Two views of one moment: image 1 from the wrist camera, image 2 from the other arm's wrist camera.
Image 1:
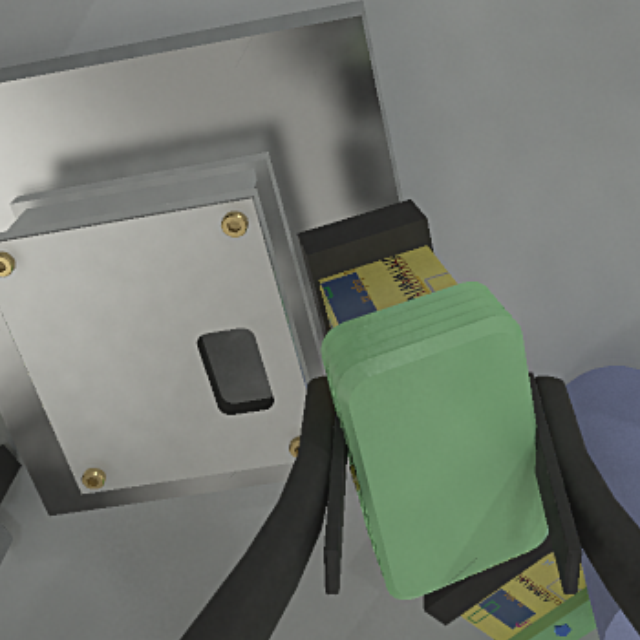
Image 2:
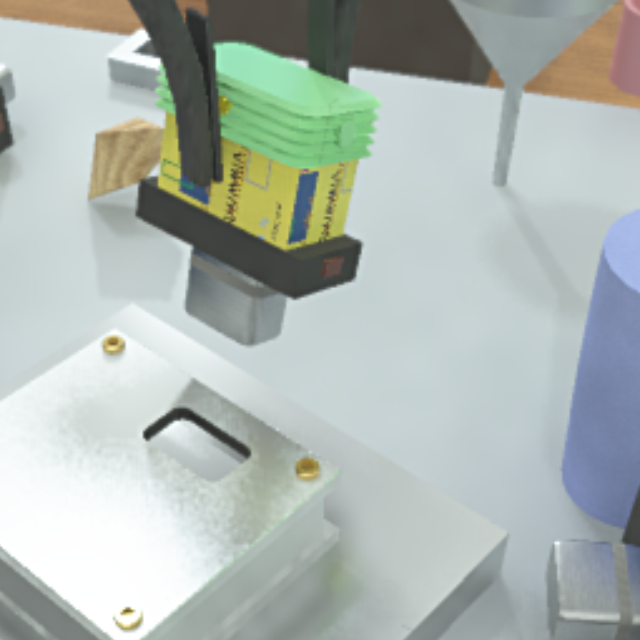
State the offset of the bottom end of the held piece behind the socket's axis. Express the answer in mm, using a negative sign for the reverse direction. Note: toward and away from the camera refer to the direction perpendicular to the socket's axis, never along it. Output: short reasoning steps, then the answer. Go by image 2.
Image 2: tip at [231, 323], socket at [196, 443]
Image 1: tip at [355, 284], socket at [236, 372]
Let g be the gap along the axis, d the offset away from image 2's camera, and s the offset to the right in image 2
s ≈ 10.3 mm
In image 2 it looks 29.0 mm out along the axis: 0.71 g + 0.7 d - 0.02 s = 29.0
In image 1 it looks -23.7 mm out along the axis: 0.64 g - 0.74 d + 0.22 s = -23.7
Solving: g = 3.5 mm, d = 38.1 mm
=> 38.1
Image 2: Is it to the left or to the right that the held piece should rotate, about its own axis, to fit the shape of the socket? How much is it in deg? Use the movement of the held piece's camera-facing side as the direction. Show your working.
Across its tip, its midline runs from [199, 305] to [265, 342]
Matched to the socket, that would run from [199, 305] to [265, 342]
So it's rolled about 0°
=> 0°
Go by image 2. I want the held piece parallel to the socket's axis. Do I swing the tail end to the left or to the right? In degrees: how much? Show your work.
Tip at [231, 323]
50 mm back along its center line: [263, 123]
If it were straight, that would be at [222, 141]
The difference has a component of 43.7 px to the right
At about 4.51 px/mm, that's 43.7 / 4.51 = 9.7 mm
Its tail end leans asin(9.7 / 50) = 11° that way, so its tip points to the left
=> left, 11°
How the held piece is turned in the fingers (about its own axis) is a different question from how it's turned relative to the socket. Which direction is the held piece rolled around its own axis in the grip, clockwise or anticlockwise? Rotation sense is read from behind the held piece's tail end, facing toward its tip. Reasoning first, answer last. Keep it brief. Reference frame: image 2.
Across its tip, its midline runs from [199, 305] to [265, 342]
Square in the fingers, that would run from [206, 303] to [258, 343]
So it's rolled about 11° anticlockwise
=> anticlockwise
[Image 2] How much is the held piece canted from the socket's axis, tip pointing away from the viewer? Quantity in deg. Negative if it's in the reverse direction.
-13
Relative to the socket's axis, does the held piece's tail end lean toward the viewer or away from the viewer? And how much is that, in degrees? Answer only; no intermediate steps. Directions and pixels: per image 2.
away, 13°
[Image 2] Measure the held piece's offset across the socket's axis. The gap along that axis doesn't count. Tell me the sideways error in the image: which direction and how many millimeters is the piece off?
Right, 10.3 mm
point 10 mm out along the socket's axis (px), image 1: [228, 401]
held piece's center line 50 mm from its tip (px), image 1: [430, 424]
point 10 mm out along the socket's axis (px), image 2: [193, 411]
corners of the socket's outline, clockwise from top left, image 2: [137, 434], [180, 403], [256, 452], [213, 486]
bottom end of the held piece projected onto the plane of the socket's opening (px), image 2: [232, 333]
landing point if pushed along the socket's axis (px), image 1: [356, 276]
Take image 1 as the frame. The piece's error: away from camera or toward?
Toward the camera.
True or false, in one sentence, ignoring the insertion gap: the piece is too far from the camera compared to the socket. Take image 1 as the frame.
False, it is not too far from the camera.
